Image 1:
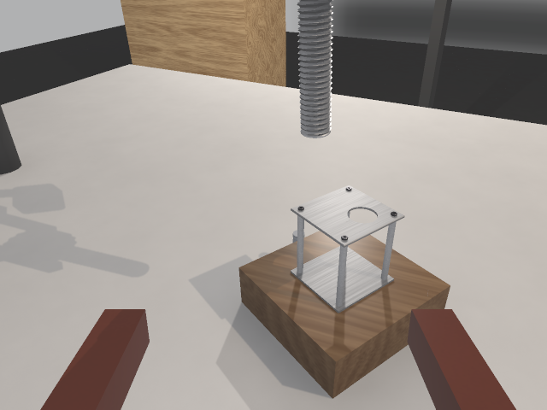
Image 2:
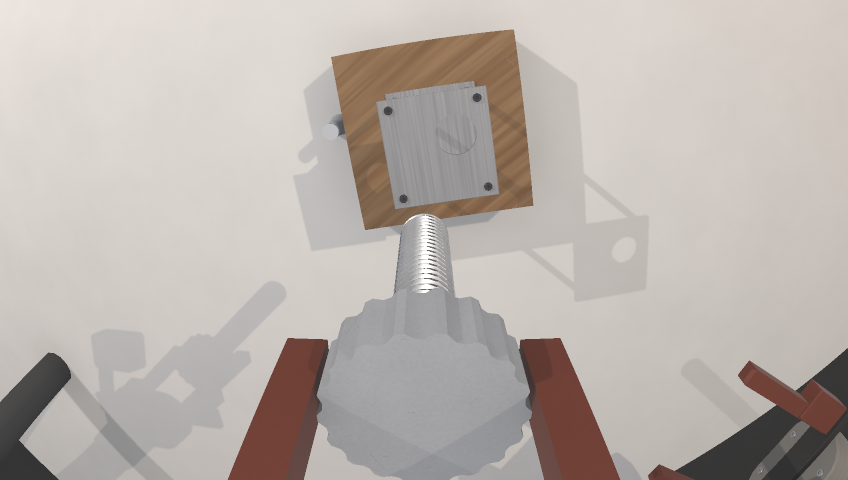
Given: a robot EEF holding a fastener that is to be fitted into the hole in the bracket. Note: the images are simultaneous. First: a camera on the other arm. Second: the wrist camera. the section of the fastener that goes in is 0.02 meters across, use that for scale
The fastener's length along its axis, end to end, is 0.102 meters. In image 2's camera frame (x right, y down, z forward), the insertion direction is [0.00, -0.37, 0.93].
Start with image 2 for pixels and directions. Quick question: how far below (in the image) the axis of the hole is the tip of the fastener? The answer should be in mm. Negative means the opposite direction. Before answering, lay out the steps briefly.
Tip at [424, 235], hole at [456, 134]
Gap along the axis ≈ 62.9 mm
Pushed straight in, it lands at [424, 192]
Its miss has a component of 58.1 px toward the bottom of the picture
Scale that way ≈ 1.86 px/mm
Offset = 58.1 / 1.86 = 31.2 mm
=> +31.2
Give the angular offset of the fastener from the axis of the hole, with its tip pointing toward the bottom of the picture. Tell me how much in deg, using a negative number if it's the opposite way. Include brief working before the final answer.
Tip at [424, 235]
50 mm back along its center line: [424, 298]
If it were straight, that would be at [424, 293]
The difference has a component of 5.9 px toward the bottom of the picture
At about 2.82 px/mm, that's 5.9 / 2.82 = 2.1 mm
Its back end leans asin(2.1 / 50) = 2° that way, so its tip points toward the top of the picture
=> -2
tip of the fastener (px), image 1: [315, 132]
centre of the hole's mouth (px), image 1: [362, 214]
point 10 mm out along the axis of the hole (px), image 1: [363, 202]
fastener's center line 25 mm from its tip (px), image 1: [315, 93]
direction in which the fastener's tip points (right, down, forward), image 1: [0.05, 0.83, 0.55]
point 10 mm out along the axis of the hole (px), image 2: [457, 137]
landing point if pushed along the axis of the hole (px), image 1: [312, 215]
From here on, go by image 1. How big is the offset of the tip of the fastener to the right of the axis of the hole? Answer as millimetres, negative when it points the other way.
-35.0
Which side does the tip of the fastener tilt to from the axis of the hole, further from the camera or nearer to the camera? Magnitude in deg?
1 deg further
